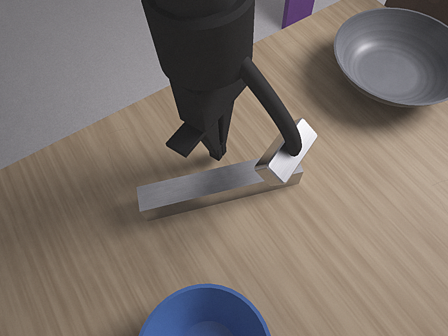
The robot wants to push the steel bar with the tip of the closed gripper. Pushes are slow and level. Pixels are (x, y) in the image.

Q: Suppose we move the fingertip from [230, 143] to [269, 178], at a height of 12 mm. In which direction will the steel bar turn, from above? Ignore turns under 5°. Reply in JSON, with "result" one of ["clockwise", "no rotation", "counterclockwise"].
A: {"result": "clockwise"}
